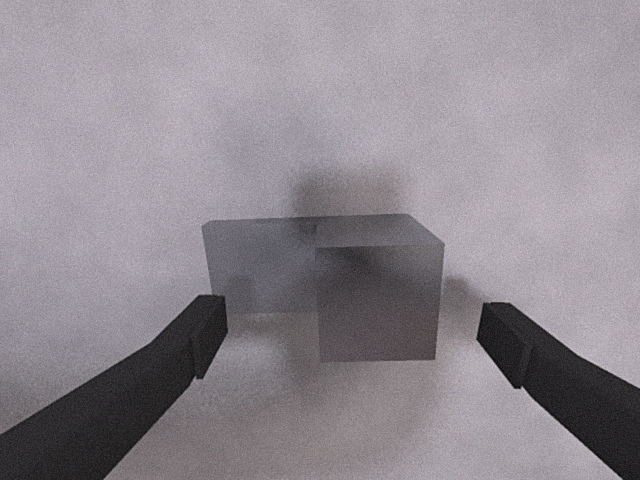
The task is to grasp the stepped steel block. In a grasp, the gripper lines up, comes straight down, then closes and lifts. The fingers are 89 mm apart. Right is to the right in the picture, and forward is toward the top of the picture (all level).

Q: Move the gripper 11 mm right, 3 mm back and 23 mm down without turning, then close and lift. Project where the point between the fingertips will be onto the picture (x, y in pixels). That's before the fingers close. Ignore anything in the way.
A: (372, 295)

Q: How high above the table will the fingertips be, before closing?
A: 20 mm

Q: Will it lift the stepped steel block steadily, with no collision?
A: Yes
